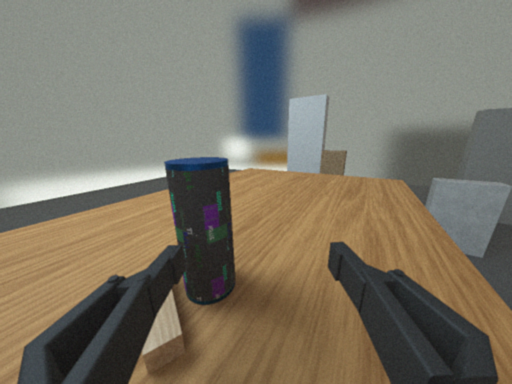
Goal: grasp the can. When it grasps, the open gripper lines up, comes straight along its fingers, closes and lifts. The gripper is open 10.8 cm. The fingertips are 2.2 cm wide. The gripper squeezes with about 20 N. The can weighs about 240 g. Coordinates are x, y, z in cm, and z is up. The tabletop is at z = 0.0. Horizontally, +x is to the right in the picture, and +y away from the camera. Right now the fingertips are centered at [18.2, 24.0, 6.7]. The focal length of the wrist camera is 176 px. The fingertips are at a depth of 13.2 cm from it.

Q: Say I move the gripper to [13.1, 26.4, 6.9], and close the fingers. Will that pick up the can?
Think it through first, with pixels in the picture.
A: Open fingertips: [136, 238] and [259, 236]
Their height above the table: 6.9 cm
Way in: clear.
The fingers overlap it by 0.7 cm from their tips.
They meet a corner or a slope.
That's too steep for friction to hold.
Answer: No
